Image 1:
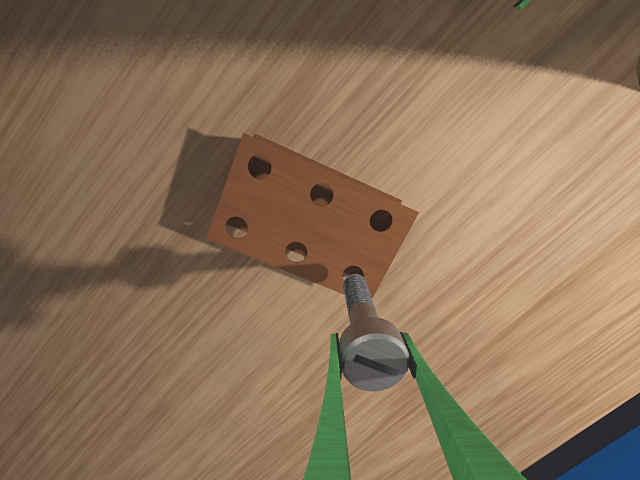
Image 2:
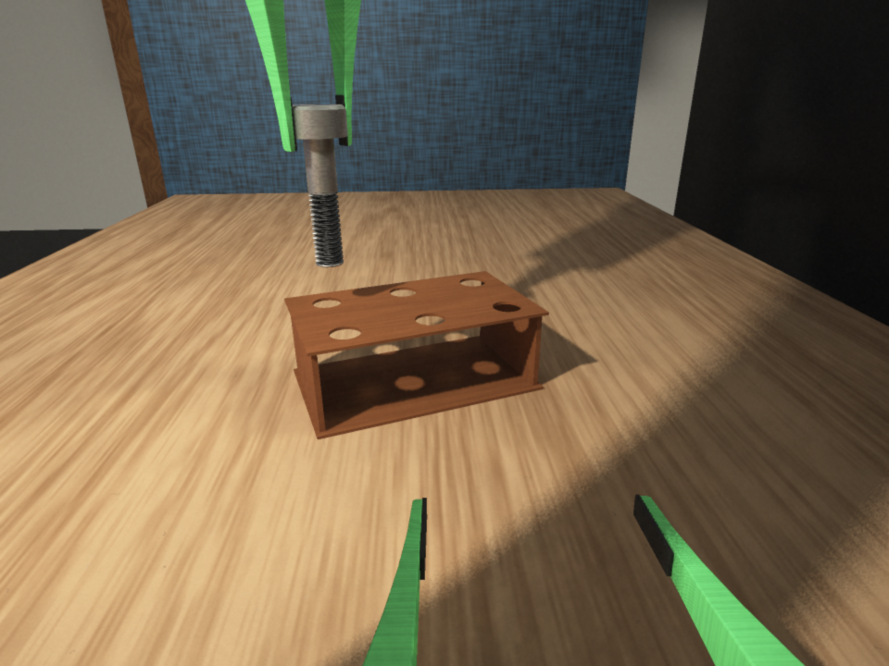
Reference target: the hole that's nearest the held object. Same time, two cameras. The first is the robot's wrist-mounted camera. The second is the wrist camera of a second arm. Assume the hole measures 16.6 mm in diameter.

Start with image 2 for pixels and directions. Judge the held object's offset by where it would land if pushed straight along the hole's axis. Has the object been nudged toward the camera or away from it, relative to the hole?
Toward it

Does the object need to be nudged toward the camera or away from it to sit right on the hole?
Away from it

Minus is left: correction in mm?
-3.8 mm

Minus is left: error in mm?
3.8 mm
